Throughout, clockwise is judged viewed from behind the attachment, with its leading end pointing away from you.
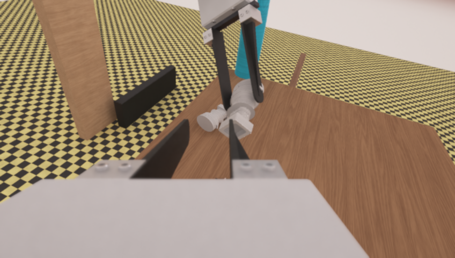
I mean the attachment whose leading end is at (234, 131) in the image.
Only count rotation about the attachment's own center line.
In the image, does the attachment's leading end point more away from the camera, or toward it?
Toward
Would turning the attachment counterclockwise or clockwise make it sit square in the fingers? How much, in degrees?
14 degrees counterclockwise
